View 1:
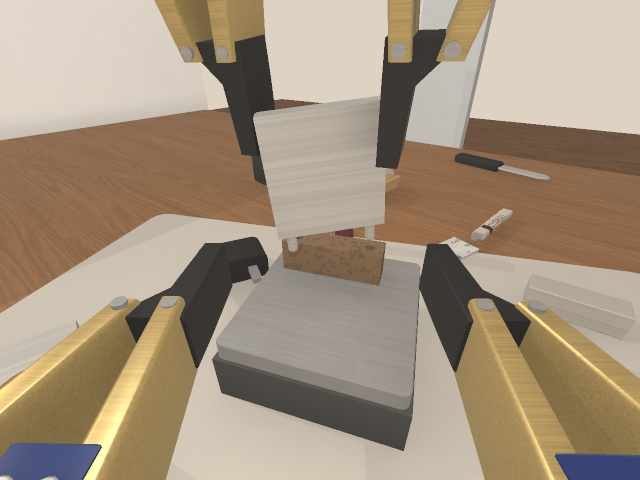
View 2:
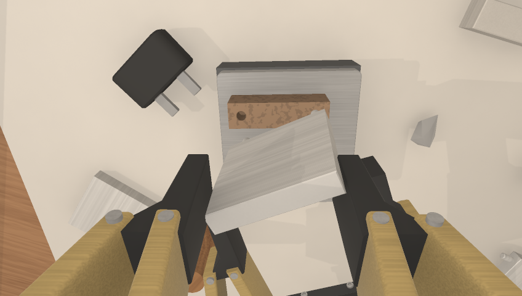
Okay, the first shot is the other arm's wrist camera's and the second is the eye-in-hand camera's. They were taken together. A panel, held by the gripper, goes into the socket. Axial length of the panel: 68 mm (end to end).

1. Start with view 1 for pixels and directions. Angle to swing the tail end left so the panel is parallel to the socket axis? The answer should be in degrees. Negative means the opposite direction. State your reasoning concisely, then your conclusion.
Leading end at (332, 243)
50 mm back along its center line: (323, 150)
If it were straight, that would be at (333, 147)
The difference has a component of 10.1 px left
At about 2.28 px/mm, that's 10.1 / 2.28 = 4.4 mm
Its tail end leans asin(4.4 / 50) = 5° that way, so its leading end points right
Answer: -5
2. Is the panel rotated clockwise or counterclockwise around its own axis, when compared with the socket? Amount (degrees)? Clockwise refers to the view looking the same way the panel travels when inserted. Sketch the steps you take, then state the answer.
Across its leading end, its midline runs from (289, 250) to (374, 237)
Matched to the socket, that would run from (292, 239) to (375, 248)
So it's rolled about 24° counterclockwise
Answer: counterclockwise, 24 deg
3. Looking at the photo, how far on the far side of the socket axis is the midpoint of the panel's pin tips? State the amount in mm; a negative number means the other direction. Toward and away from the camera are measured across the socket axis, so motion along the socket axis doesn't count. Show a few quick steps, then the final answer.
View 1: leading end at (332, 243), socket at (333, 241)
View 2: leading end at (280, 127), socket at (278, 115)
Let g be the gap along the axis, d the offset away from view 1's camera, and s the offset to the right in view 1
s ≈ -0.7 mm
In view 1 it looks -1.2 mm out along the axis: 0.85 g + 0.52 d = -1.2
In view 2 it looks 6.6 mm out along the axis: 0.3 g - 0.93 d - 0.2 s = 6.6
Solving: g = 2.4 mm, d = -6.2 mm
Answer: -6.2
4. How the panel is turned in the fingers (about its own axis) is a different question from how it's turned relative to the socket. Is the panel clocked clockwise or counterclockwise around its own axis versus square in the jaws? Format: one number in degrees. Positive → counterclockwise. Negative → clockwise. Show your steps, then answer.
Across its leading end, its midline runs from (289, 250) to (374, 237)
Square in the fingers, that would run from (292, 239) to (375, 248)
So it's rolled about 25° counterclockwise
Answer: 25
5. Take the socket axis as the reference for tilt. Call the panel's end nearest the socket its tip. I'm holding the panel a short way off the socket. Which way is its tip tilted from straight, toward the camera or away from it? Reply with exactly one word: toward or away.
away
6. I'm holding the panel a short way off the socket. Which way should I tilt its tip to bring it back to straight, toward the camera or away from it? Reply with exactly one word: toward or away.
toward
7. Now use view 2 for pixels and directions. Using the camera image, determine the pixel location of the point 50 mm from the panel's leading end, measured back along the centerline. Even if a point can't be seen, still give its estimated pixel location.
(274, 178)
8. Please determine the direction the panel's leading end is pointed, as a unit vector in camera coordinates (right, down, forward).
[0.09, -0.47, 0.88]
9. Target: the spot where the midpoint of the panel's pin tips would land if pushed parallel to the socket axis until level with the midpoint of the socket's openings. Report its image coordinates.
(280, 126)
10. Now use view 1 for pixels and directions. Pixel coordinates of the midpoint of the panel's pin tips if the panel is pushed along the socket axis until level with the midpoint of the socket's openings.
(331, 247)
